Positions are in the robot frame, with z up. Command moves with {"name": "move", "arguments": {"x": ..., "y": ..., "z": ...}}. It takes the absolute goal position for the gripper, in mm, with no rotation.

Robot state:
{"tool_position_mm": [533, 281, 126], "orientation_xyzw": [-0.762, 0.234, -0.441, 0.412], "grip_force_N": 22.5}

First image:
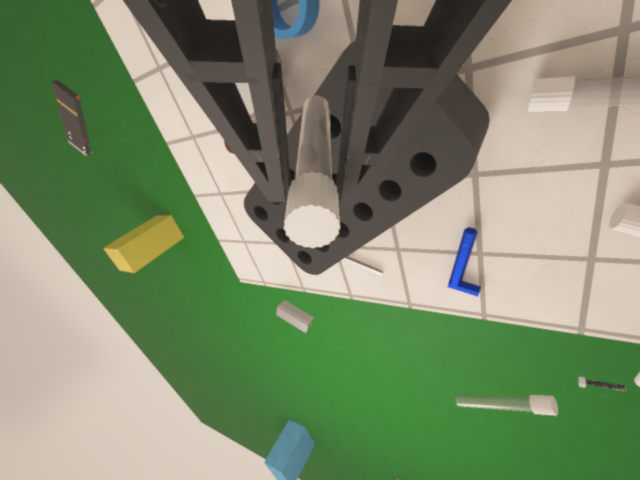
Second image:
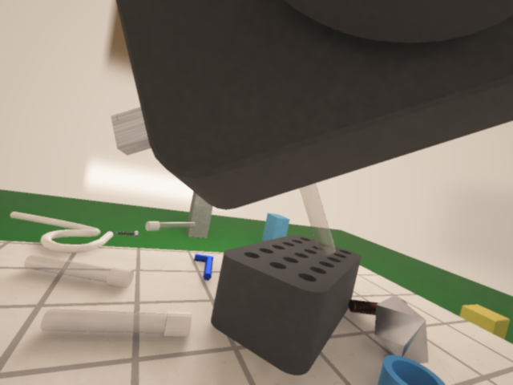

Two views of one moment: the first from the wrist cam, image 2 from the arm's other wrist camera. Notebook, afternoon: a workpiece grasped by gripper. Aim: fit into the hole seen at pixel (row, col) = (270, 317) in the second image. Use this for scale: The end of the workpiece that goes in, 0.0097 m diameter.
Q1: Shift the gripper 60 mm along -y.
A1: {"name": "move", "arguments": {"x": 533, "y": 221, "z": 126}}
